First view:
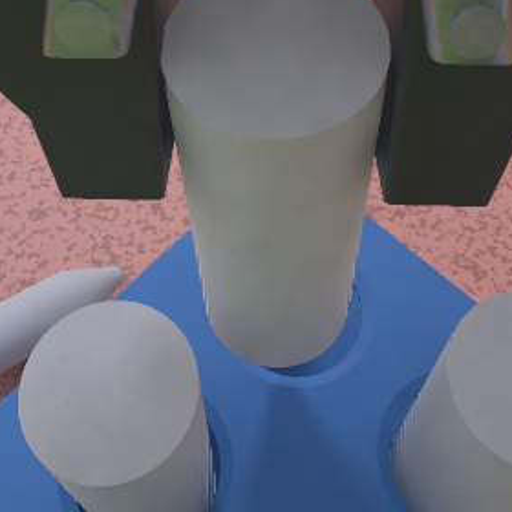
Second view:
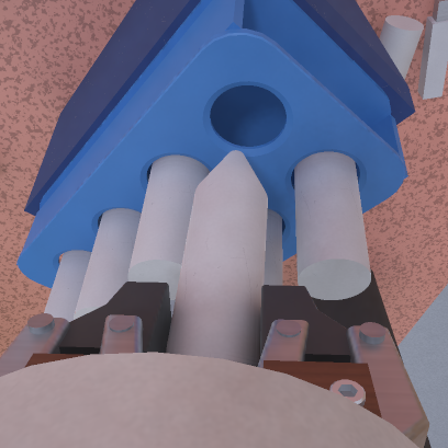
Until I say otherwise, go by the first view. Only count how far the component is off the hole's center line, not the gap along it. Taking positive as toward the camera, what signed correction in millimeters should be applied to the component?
-8.5 mm
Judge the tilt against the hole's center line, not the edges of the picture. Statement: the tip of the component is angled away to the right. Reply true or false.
true
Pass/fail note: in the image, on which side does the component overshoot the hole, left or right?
Left
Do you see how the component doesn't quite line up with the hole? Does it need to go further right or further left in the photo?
It needs to go further right.
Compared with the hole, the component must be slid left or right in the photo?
Right
